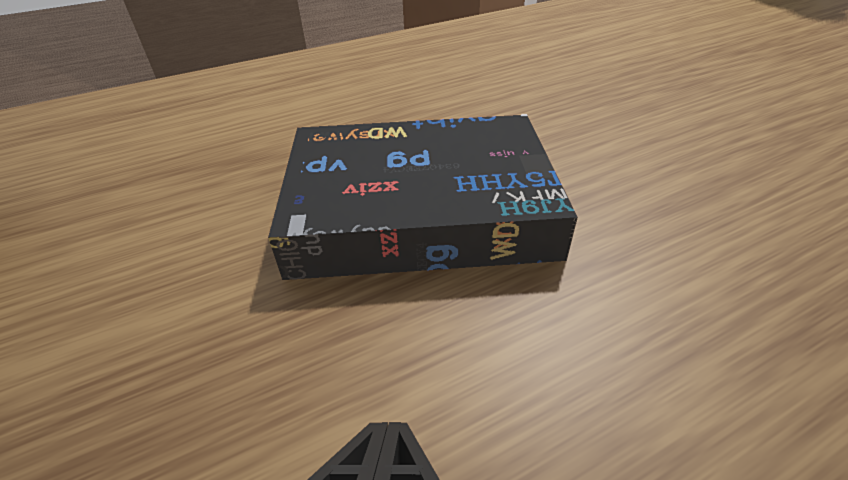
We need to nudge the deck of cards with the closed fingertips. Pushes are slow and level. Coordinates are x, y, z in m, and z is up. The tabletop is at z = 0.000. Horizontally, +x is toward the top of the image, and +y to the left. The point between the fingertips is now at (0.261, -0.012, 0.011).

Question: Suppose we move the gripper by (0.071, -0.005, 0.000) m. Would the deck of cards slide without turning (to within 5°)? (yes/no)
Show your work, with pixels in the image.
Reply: The push goes from (388, 438) to (417, 216).
In the image, it goes mostly up.
The center of mass is at (418, 187). Projected to the push's height, it's at (418, 182).
The push's line passes through the center of mass.
Pushing up, through the center of mass, slides it with almost no turn.
Answer: yes

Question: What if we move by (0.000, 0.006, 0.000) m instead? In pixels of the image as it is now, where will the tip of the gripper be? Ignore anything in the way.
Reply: (358, 439)

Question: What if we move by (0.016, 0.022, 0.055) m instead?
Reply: (223, 170)
